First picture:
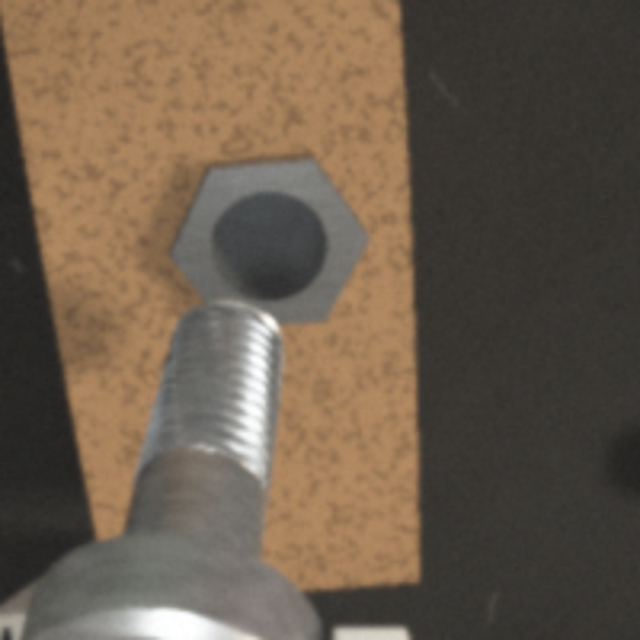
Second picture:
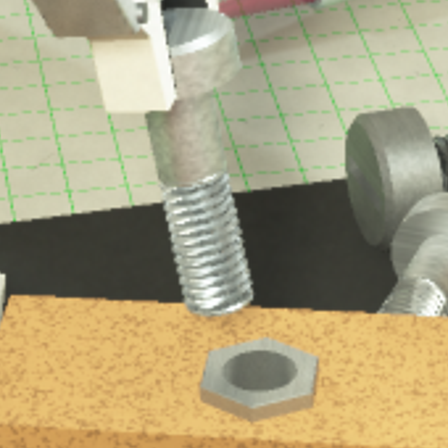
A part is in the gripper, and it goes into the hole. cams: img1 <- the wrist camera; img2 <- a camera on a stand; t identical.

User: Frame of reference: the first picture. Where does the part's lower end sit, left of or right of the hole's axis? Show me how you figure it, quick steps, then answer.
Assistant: Leading end at (228, 345), hole at (269, 247)
Gap along the axis ≈ 13.0 mm
Pushed straight in, it lands at (228, 312)
Its miss has a component of 42.0 px left
Scale that way ≈ 6.91 px/mm
Offset = 42.0 / 6.91 = 6.1 mm
=> Left
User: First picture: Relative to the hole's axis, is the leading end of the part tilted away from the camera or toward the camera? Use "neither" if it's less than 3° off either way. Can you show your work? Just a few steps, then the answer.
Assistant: If it were straight, the part would be seen about 22° from end-on
It's seen about 34° from end-on
Its rear end leans 34 - 22 = 12° away from the camera, so its leading end points toward the camera
=> Toward
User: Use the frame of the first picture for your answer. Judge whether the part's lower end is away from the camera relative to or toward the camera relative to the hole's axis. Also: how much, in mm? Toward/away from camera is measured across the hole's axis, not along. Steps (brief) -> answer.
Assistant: The first picture: leading end at (228, 345), hole at (269, 247)
The second picture: leading end at (219, 302), hole at (259, 370)
Let g be the gap along the axis, d the offset away from the first picture's camera, and s the offset to the right in the first picture
s ≈ -6.1 mm
In the first picture it looks 13.1 mm out along the axis: 0.3 g + 0.95 d + 0.06 s = 13.1
In the second picture it looks 15.3 mm out along the axis: 0.84 g + 0.11 d - 0.53 s = 15.3
Solving: g = 13.0 mm, d = 10.1 mm
=> 10.1 mm away
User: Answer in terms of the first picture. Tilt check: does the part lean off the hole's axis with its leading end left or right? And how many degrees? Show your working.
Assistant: Leading end at (228, 345)
50 mm back along its center line: (180, 610)
If it were straight, that would be at (224, 538)
The difference has a component of 49.2 px left
At about 9.88 px/mm, that's 49.2 / 9.88 = 5.0 mm
Its rear end leans asin(5.0 / 50) = 6° that way, so its leading end points right
=> 6° right
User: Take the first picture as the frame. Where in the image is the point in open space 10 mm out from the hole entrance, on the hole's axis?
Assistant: (270, 268)
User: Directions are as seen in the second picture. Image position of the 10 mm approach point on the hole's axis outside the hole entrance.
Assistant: (258, 332)
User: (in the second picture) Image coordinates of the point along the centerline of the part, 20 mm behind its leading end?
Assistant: (202, 221)
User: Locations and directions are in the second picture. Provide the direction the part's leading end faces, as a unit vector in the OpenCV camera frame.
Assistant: [0.20, 0.94, 0.29]
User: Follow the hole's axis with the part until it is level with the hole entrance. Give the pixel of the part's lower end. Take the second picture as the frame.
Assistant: (221, 352)
